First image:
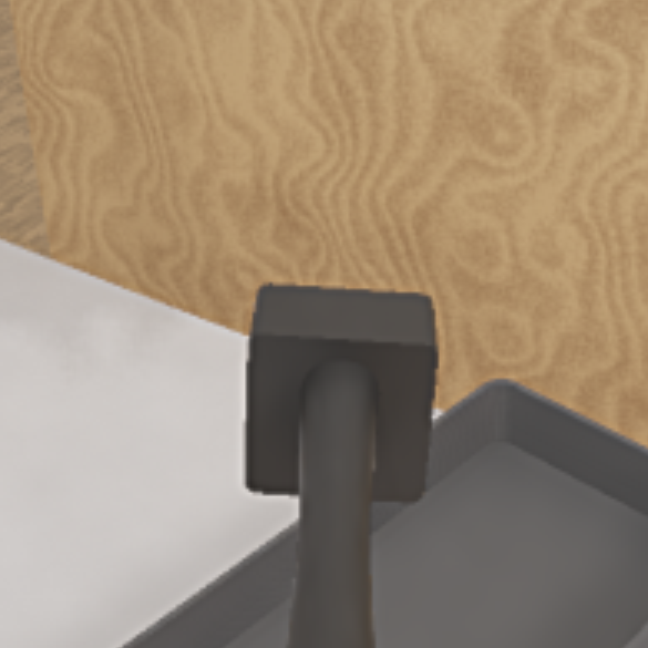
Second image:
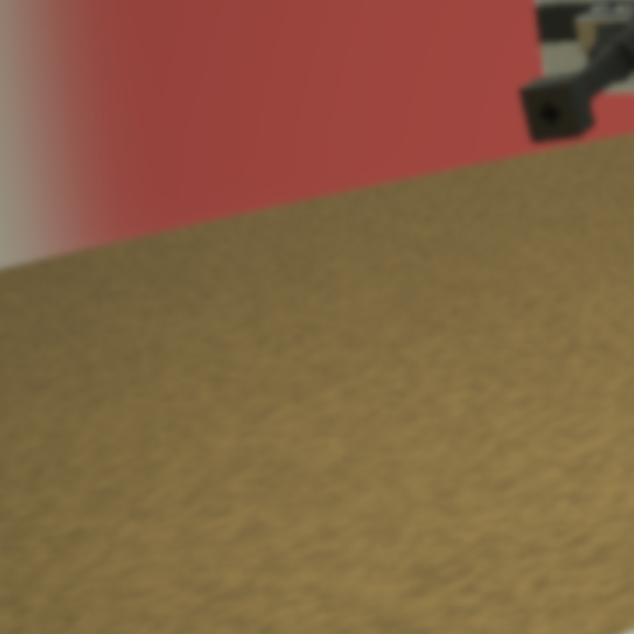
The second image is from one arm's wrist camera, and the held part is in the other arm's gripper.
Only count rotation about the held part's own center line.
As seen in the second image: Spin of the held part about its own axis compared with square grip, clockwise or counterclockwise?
Counterclockwise
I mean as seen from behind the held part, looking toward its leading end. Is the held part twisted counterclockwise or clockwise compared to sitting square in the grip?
Clockwise
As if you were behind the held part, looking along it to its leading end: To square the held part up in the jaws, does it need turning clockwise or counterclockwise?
Counterclockwise
